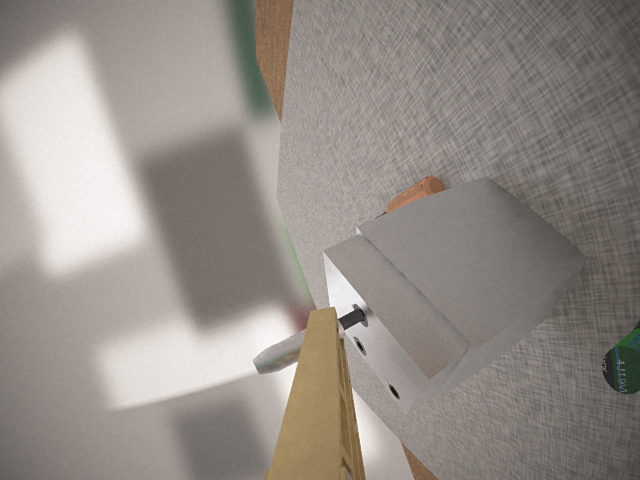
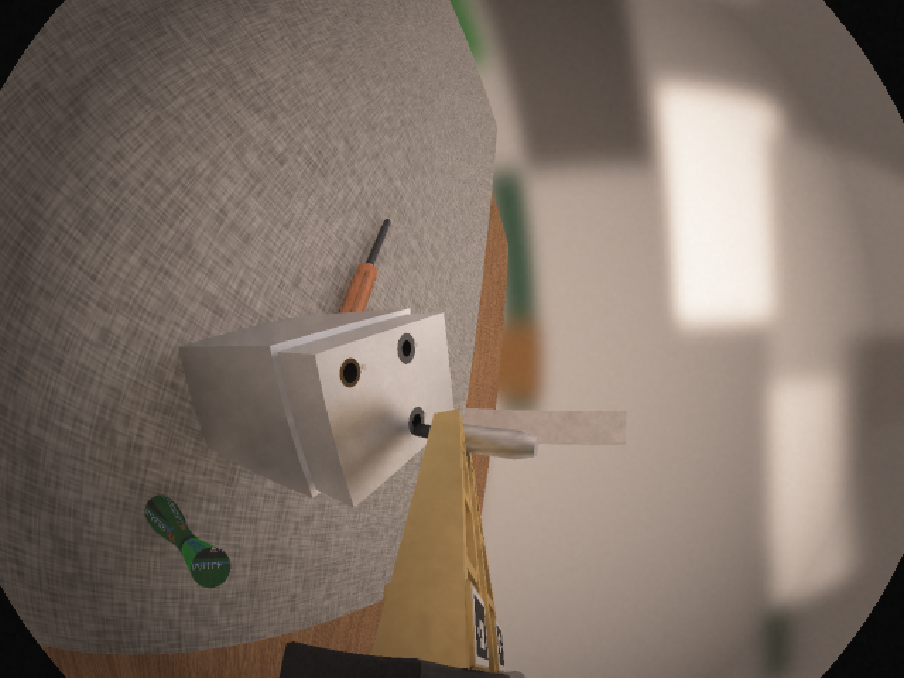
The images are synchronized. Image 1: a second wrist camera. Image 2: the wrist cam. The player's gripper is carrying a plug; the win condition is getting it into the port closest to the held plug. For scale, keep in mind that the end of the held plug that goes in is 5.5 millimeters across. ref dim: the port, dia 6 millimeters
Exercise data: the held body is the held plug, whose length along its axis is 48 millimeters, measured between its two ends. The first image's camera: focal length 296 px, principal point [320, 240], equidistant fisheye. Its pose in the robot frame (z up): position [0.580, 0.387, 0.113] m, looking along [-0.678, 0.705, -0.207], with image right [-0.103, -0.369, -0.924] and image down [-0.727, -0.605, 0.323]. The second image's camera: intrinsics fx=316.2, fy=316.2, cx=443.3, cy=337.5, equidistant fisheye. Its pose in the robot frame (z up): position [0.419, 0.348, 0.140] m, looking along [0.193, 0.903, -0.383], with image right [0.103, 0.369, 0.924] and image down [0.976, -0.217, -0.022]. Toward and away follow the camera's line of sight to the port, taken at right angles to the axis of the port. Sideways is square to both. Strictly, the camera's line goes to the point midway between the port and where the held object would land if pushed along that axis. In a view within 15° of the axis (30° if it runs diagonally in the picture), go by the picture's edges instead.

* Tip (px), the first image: [361, 313]
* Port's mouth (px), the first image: [360, 315]
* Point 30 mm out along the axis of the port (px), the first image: [297, 349]
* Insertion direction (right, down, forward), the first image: [0.87, -0.39, 0.29]
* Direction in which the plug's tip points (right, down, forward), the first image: [0.87, -0.39, 0.29]
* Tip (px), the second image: [416, 429]
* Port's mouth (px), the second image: [416, 420]
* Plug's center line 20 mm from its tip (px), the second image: [462, 437]
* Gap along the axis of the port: 0 mm
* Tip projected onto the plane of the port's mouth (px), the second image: [416, 429]
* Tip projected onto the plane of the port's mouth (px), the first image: [362, 313]
